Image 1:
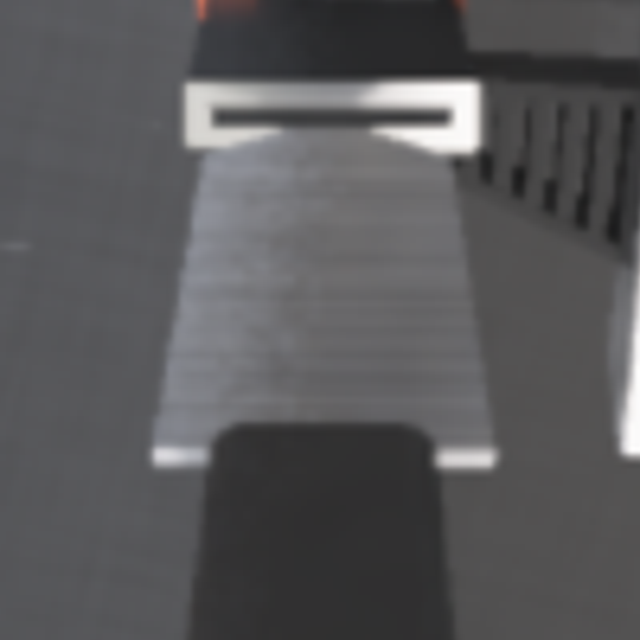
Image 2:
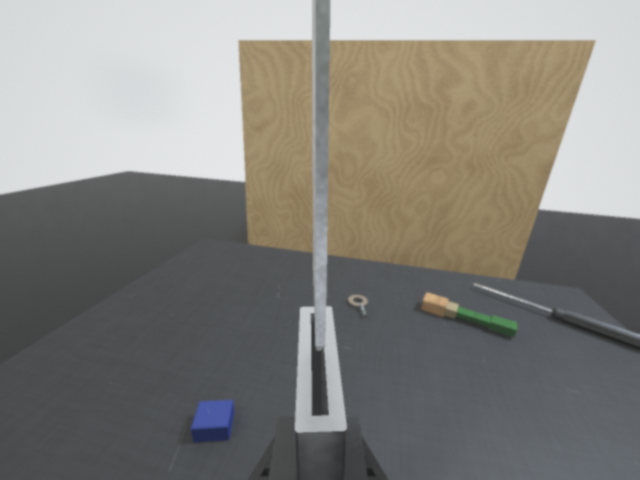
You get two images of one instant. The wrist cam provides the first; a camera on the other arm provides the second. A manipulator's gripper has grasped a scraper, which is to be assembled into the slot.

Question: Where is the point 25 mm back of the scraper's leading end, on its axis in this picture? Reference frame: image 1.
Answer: [326, 229]

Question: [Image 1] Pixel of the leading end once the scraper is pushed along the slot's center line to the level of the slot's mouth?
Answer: [327, 116]

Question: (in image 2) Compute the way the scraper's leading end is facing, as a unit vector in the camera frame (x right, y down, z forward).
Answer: [0.00, 0.93, 0.37]

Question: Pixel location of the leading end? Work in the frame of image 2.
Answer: [317, 332]

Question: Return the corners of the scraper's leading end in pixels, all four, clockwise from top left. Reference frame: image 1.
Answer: [282, 129], [372, 129], [372, 135], [282, 135]

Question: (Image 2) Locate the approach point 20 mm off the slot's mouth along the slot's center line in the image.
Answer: [317, 263]

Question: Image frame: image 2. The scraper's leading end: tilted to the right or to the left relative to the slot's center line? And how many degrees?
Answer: 0°

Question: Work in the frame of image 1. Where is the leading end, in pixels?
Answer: [327, 132]

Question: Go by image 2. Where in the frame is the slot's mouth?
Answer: [317, 353]

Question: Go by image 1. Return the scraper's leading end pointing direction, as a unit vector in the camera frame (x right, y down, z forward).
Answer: [0.01, -0.33, 0.94]

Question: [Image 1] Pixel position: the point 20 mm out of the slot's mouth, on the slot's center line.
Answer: [331, 188]

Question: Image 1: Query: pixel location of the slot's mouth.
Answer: [331, 116]

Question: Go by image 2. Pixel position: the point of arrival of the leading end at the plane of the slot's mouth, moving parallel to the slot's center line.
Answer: [317, 352]

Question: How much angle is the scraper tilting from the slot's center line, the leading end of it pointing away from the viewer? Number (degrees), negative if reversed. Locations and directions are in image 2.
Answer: 0

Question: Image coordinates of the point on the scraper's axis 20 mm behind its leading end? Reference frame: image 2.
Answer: [318, 236]

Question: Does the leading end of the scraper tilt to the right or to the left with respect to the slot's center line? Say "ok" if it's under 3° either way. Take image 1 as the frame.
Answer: ok
